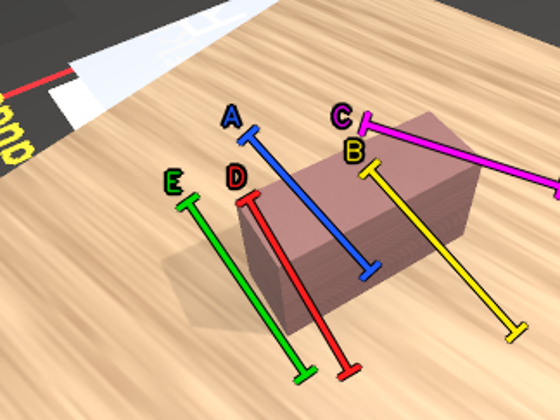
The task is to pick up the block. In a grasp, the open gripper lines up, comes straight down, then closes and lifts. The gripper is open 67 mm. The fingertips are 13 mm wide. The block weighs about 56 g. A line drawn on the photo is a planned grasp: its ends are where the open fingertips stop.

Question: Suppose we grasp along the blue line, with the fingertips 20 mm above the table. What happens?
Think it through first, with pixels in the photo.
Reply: Open fingertips: (248, 135) and (370, 271)
Way in: clear.
The fingers overlap it by 17 mm from their tips.
Width at the pads: 26 mm
Once gripped, the pads press on it head-on.
Weight: about 56 g
Center of mass: (361, 219), 10 mm horizontally from the middle of where it's gripped
The pads can hold that.
Answer: It's held firmly, and lifts cleanly.
